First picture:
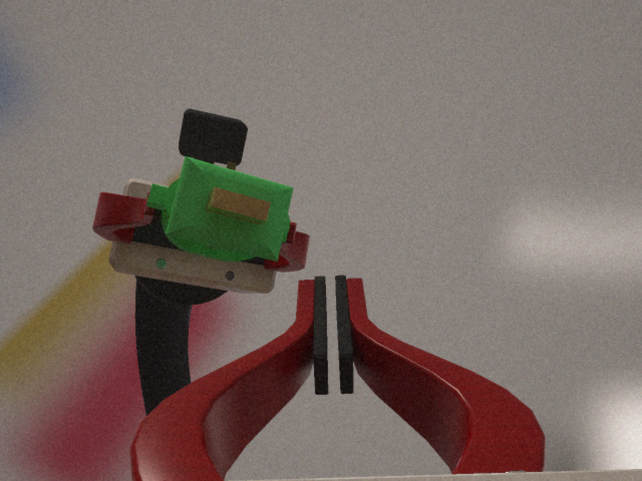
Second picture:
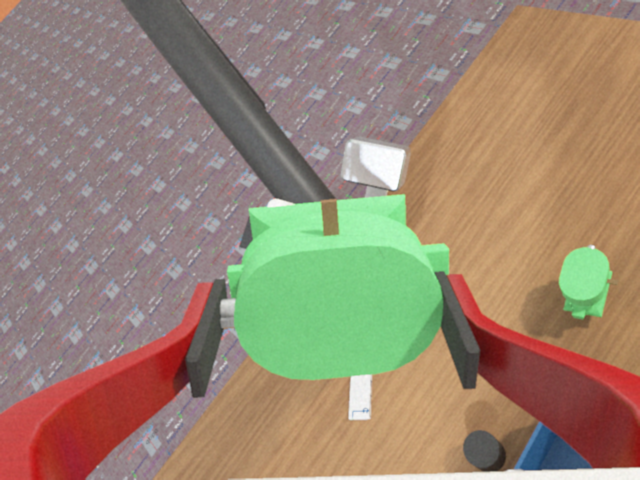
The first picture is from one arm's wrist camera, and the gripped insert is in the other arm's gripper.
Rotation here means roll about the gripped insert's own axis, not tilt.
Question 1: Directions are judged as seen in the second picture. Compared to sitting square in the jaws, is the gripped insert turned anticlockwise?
Yes

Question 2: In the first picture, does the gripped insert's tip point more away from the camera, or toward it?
Toward

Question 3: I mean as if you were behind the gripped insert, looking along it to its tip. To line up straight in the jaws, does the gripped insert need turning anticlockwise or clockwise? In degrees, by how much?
Clockwise, 3°
